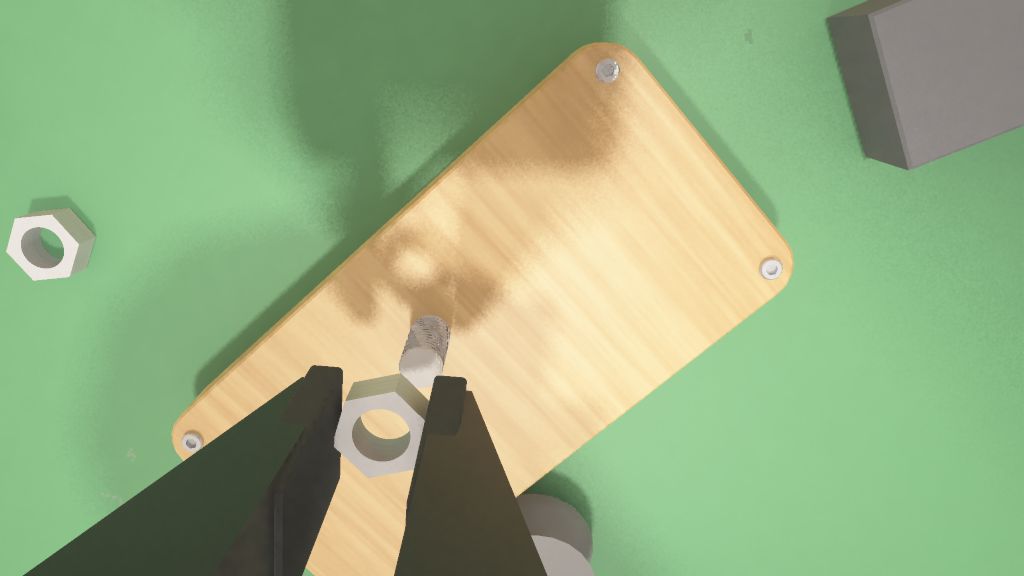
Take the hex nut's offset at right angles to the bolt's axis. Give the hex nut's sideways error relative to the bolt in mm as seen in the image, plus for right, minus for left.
-2.9 mm
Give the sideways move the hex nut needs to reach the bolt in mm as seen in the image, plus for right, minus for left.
+2.9 mm
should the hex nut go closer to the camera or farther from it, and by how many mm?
closer to the camera, 1.3 mm
